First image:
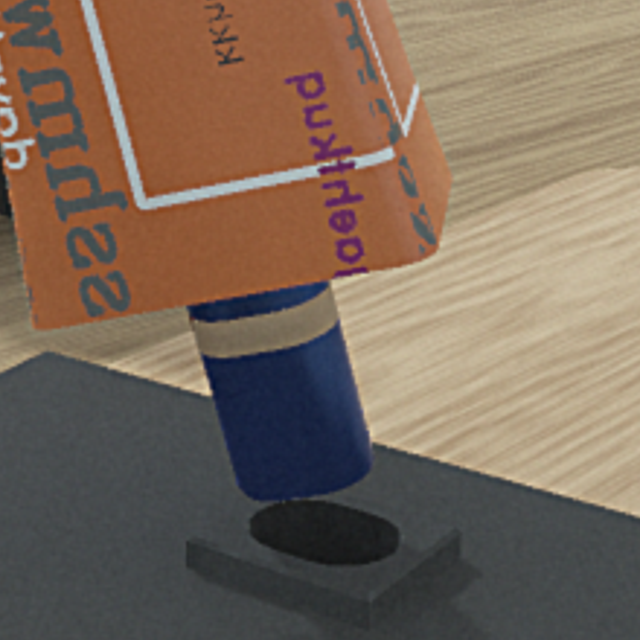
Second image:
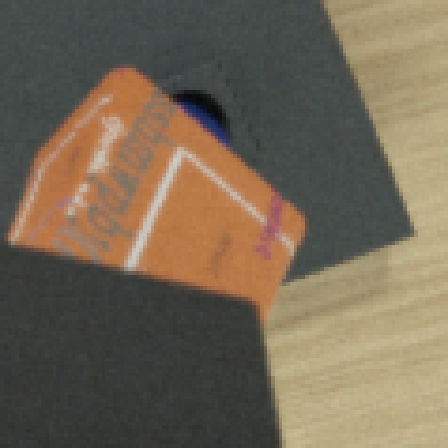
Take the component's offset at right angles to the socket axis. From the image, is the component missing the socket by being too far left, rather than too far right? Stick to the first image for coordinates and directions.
Yes
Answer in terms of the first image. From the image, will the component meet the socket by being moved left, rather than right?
No
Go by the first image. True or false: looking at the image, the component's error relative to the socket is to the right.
False
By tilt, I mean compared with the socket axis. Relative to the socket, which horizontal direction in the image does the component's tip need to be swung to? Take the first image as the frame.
Left
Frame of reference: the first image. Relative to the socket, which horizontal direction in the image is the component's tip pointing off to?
Right
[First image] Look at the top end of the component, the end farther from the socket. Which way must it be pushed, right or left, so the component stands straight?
Right
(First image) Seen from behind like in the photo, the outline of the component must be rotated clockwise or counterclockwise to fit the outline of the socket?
clockwise
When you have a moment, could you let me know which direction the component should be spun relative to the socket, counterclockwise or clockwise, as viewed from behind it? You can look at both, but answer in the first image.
Clockwise
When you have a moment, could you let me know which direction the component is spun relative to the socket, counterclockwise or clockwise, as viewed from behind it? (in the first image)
Counterclockwise
